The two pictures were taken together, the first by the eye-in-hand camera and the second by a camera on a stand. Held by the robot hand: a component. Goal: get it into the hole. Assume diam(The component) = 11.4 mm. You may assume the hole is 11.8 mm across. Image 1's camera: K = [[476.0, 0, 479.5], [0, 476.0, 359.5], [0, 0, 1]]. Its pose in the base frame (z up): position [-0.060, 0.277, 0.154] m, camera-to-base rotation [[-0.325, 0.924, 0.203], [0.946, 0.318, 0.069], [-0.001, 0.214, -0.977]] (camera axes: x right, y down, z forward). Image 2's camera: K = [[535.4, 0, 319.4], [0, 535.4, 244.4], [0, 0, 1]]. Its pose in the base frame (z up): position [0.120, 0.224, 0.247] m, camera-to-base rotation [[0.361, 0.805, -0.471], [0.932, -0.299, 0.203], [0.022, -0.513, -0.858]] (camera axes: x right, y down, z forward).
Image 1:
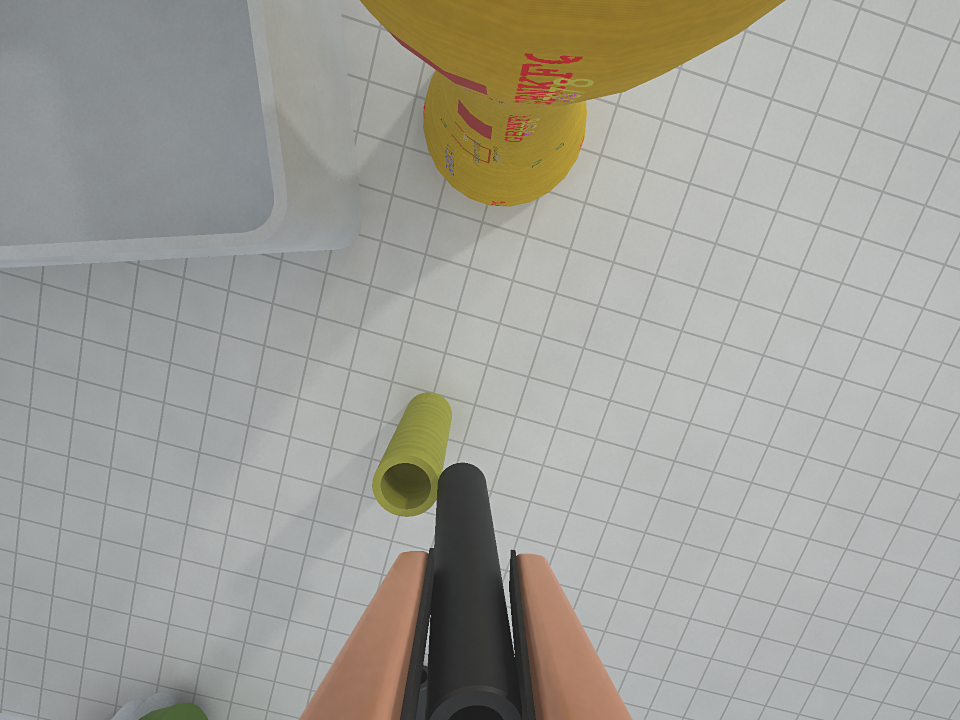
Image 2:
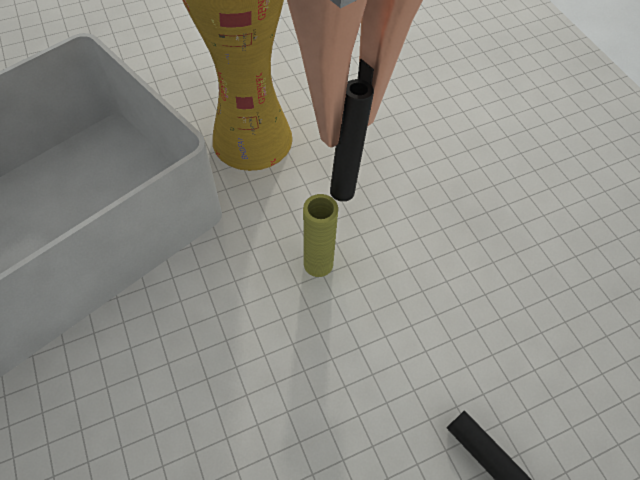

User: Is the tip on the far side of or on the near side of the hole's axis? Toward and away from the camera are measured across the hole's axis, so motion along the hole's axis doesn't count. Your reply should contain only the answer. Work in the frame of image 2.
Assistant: Far side
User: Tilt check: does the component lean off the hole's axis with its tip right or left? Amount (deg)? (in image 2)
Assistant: Left, 2 degrees
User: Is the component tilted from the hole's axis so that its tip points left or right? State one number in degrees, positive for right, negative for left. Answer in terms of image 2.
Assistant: -2
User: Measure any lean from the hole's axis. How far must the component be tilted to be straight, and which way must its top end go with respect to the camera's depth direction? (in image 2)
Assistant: 3 degrees, top end toward the camera
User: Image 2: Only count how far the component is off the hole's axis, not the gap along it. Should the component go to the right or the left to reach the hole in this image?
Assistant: The left
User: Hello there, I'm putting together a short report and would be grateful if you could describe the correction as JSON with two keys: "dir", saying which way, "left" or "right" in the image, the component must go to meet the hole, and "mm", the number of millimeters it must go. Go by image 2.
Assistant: {"dir": "left", "mm": 9}
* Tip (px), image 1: (462, 485)
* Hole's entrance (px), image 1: (405, 486)
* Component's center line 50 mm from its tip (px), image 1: (471, 665)
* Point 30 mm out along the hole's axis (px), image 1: (379, 569)
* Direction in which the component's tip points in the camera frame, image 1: [-0.06, -0.21, 0.98]
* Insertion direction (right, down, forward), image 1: [0.00, -0.21, 0.98]
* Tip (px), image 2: (342, 191)
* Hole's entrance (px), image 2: (320, 208)
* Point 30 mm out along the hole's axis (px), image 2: (322, 165)
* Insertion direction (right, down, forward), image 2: [-0.02, 0.51, 0.86]
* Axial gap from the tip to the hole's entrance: 1 mm
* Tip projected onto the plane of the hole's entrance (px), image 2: (342, 192)
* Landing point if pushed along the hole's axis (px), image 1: (462, 484)
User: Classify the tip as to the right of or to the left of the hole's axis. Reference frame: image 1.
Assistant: Right
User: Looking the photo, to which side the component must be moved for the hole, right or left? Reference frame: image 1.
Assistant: Left
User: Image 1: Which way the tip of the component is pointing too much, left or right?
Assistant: It points too much to the left.
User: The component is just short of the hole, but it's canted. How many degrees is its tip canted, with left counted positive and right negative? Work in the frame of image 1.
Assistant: +3°
